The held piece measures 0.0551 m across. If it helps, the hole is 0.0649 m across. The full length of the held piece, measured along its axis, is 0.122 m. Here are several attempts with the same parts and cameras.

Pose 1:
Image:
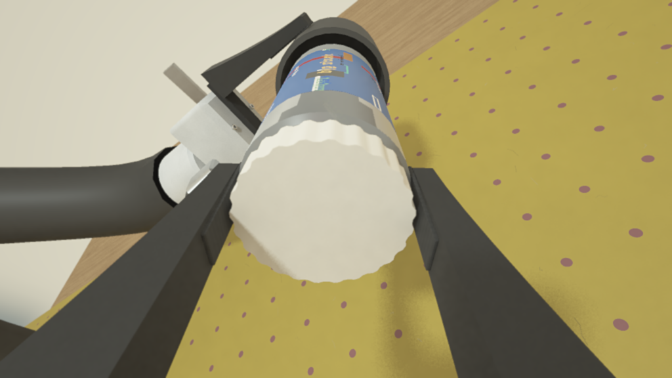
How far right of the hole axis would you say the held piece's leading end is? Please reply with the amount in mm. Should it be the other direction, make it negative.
0

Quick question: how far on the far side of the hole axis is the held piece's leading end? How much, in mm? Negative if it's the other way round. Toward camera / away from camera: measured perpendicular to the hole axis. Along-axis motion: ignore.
0

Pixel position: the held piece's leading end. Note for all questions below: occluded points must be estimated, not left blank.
(332, 92)

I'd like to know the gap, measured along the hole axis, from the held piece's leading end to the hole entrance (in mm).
3

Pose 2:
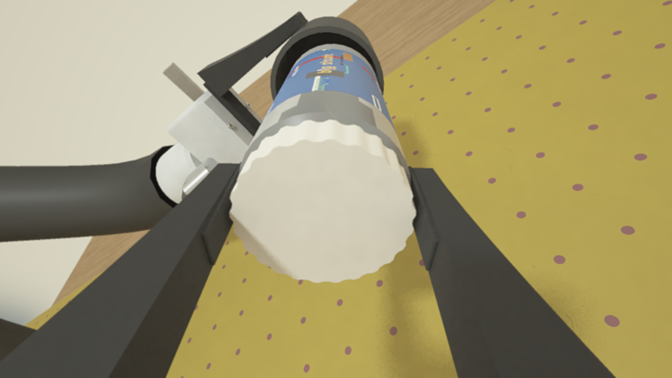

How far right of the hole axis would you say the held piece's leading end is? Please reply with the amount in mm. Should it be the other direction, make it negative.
3

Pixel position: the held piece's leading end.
(332, 92)

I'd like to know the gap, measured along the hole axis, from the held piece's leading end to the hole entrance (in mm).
5
